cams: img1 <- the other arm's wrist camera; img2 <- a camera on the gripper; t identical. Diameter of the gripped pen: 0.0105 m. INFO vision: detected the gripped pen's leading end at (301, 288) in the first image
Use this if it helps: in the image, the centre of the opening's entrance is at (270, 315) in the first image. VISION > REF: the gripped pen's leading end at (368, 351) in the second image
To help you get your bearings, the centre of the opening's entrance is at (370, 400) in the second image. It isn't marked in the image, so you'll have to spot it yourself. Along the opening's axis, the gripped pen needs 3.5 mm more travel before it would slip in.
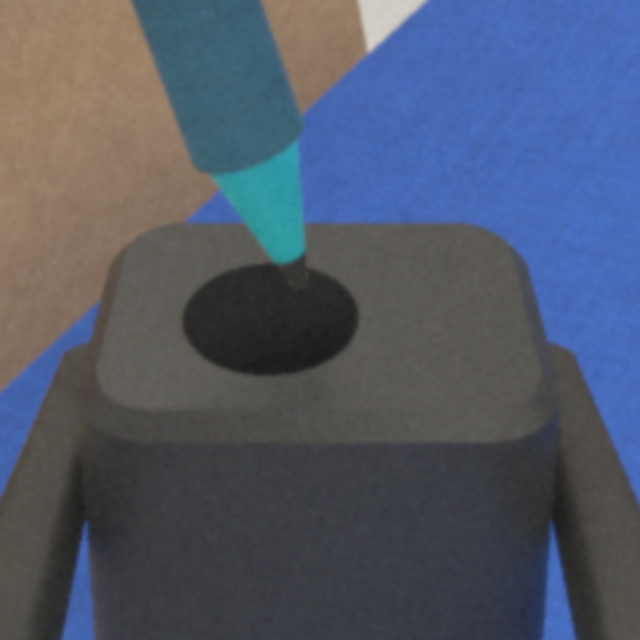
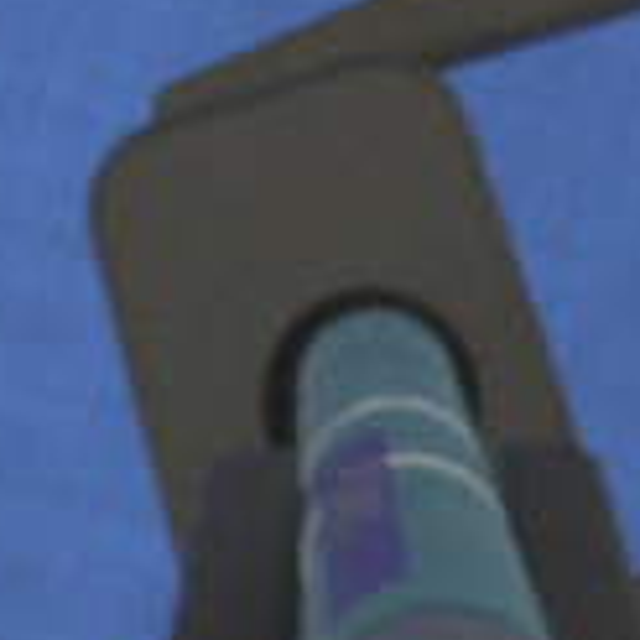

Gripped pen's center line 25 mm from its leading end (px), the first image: (212, 43)
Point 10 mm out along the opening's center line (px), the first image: (269, 221)
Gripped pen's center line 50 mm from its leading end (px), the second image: (399, 514)
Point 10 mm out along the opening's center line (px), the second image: (368, 381)
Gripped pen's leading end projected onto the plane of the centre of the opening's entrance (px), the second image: (369, 359)
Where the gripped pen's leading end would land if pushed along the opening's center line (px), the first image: (301, 321)
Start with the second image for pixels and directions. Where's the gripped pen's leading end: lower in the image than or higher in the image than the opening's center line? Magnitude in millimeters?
Higher, 3.0 mm
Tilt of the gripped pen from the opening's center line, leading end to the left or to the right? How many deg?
Left, 3 deg
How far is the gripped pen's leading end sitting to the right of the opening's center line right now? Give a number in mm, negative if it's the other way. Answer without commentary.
-0.1
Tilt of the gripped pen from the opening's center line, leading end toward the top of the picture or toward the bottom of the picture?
Up
